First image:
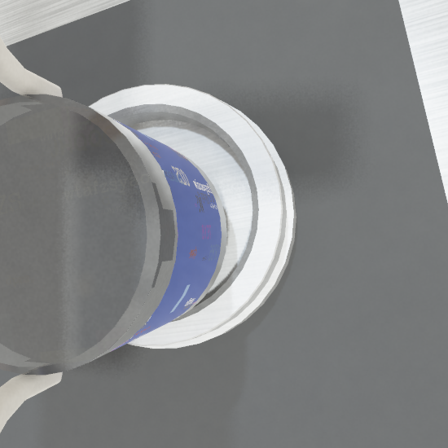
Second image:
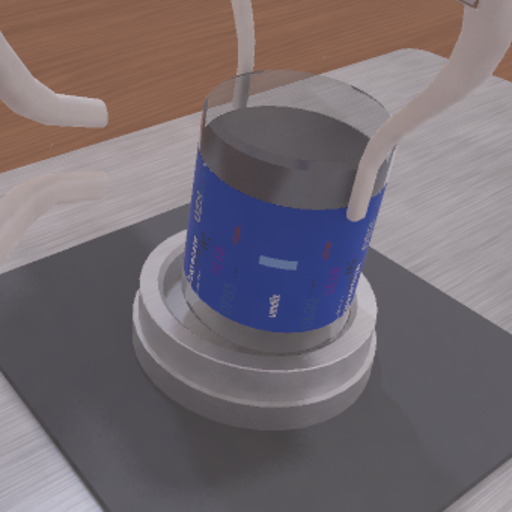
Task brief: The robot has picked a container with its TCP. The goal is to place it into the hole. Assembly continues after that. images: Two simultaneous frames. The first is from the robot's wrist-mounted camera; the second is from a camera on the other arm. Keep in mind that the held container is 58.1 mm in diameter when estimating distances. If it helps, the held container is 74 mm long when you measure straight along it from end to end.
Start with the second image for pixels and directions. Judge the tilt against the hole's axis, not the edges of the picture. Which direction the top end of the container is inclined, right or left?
It is inclined to the right.

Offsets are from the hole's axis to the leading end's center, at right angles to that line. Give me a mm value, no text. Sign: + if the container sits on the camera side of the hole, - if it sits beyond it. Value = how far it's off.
6.7

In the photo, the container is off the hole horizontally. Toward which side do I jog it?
The left side

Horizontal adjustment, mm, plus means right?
-2.8 mm

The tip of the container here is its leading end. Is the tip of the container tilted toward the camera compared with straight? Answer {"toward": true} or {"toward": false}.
{"toward": false}

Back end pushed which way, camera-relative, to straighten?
Away from the camera.

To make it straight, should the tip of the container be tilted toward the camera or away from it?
The tip should be tilted 4° toward the camera.
